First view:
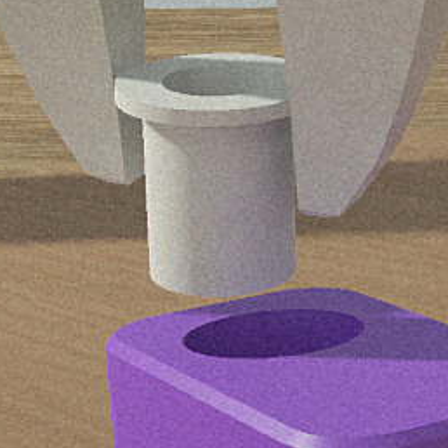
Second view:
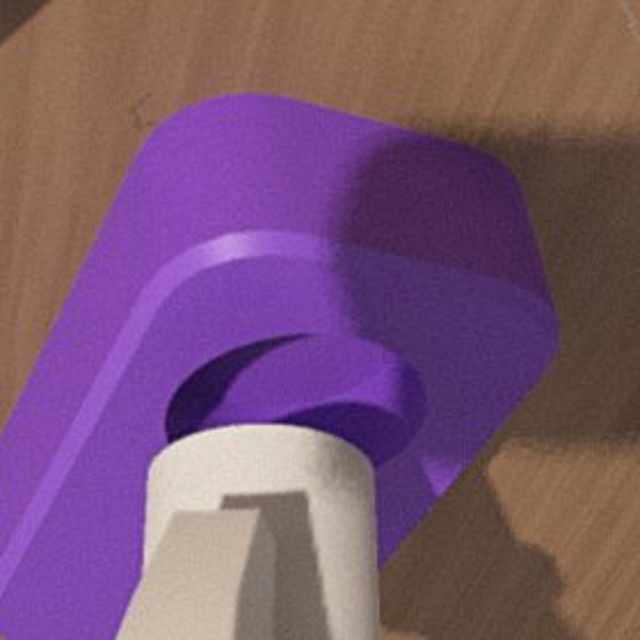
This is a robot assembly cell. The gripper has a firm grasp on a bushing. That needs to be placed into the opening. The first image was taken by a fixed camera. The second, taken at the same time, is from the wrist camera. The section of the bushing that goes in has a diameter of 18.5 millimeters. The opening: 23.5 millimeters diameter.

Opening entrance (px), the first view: (274, 332)
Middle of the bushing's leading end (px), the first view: (223, 269)
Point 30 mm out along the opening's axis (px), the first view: (256, 104)
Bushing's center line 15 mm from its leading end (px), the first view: (219, 158)
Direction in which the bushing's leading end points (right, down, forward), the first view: [-0.02, 0.95, 0.32]
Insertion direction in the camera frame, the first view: [0.05, 0.98, 0.19]
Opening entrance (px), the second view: (296, 417)
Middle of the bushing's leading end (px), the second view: (261, 478)
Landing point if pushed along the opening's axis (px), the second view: (253, 391)
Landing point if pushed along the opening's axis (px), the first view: (228, 336)
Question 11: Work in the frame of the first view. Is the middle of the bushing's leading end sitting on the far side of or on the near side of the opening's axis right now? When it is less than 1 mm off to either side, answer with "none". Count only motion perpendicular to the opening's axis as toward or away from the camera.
none
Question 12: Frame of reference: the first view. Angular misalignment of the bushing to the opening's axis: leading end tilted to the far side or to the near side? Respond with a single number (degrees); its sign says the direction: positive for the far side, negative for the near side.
+9
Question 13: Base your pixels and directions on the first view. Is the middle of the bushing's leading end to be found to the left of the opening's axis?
Yes
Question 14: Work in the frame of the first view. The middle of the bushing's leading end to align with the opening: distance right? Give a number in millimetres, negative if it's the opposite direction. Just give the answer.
+5.8
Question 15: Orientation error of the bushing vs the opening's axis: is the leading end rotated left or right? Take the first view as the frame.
Left
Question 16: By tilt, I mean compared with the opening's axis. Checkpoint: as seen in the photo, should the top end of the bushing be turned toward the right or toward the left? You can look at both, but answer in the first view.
left
